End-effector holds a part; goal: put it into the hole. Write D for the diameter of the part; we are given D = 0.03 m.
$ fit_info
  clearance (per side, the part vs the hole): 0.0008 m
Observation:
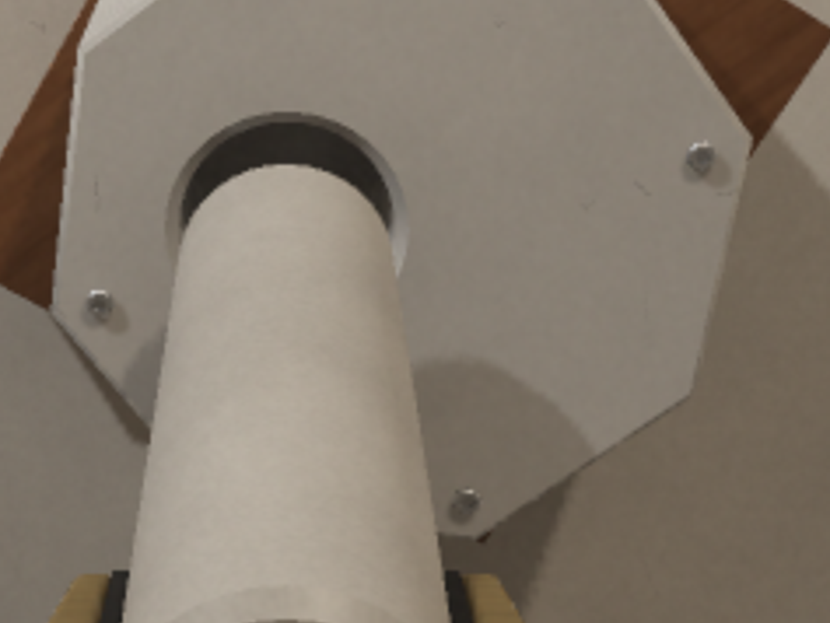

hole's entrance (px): [286, 230]
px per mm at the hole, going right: 6.8
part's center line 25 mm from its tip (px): [286, 326]
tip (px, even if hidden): [286, 263]
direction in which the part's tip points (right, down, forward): [0.00, -0.35, 0.94]
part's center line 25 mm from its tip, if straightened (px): [286, 326]
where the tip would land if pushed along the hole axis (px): [286, 237]
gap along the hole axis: 12 mm
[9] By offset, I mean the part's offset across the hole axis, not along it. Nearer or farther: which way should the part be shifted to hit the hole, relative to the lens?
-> Nearer
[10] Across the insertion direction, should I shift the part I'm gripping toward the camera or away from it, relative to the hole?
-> I should shift it toward the camera.
